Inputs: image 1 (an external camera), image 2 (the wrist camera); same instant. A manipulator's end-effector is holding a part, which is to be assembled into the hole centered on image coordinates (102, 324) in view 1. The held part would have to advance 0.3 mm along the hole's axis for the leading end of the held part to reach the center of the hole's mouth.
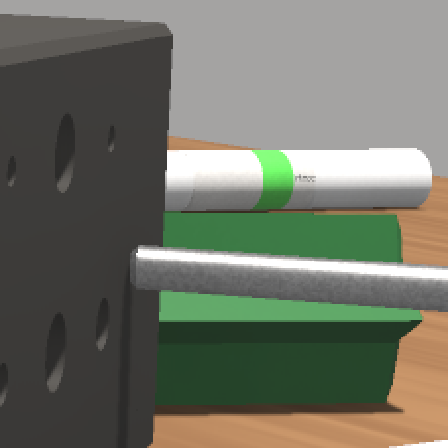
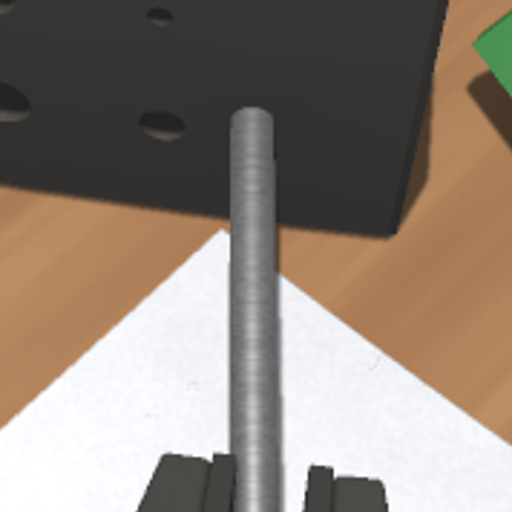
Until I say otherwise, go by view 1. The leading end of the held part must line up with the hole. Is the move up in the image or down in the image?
Down
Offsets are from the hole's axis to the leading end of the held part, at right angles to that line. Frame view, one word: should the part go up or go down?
down
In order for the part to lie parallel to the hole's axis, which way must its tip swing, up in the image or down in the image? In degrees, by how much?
Up, 1°
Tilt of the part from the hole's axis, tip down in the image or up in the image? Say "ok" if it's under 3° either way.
ok
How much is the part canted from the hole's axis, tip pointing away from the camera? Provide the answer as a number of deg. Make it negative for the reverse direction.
-7
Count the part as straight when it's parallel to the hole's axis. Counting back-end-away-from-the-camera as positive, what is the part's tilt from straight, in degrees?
7 degrees
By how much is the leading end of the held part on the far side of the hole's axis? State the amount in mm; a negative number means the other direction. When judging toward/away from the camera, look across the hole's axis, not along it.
8.3
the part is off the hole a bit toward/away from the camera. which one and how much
away, 8.3 mm
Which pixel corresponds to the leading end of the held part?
(130, 266)
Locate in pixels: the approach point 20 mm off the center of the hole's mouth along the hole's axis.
(323, 345)
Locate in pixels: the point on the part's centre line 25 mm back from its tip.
(403, 286)
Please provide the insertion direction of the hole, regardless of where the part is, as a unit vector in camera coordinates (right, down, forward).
[-0.93, -0.06, 0.35]
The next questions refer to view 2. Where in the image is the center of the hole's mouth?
(162, 125)
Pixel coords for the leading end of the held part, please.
(252, 115)
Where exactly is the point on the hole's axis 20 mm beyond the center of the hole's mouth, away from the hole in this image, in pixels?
(126, 299)
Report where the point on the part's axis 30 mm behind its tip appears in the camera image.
(253, 398)
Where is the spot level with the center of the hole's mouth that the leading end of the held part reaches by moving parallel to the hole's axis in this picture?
(252, 112)
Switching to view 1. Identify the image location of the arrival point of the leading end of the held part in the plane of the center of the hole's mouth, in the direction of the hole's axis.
(127, 266)
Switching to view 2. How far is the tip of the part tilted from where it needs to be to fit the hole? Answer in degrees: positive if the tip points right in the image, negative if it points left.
-7°
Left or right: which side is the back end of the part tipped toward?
Right
